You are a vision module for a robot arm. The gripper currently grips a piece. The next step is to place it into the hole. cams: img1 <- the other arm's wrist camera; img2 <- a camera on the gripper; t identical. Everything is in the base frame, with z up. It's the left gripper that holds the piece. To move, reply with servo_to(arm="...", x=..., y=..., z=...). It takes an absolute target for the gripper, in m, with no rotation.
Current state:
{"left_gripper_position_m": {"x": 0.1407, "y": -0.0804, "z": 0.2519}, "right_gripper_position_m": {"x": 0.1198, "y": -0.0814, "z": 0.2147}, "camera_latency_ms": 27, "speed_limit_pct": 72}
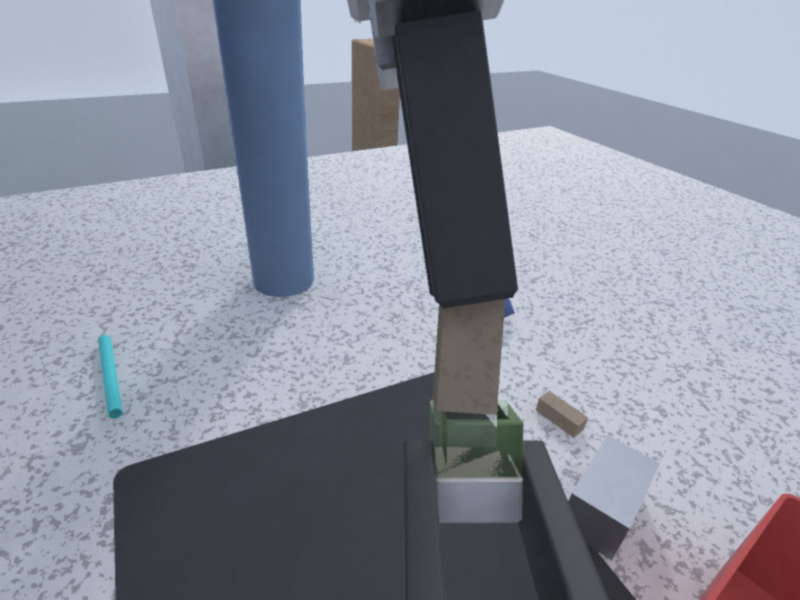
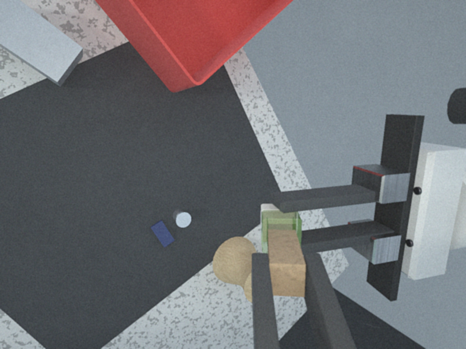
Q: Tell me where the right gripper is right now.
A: {"x": 0.1198, "y": -0.0814, "z": 0.2147}
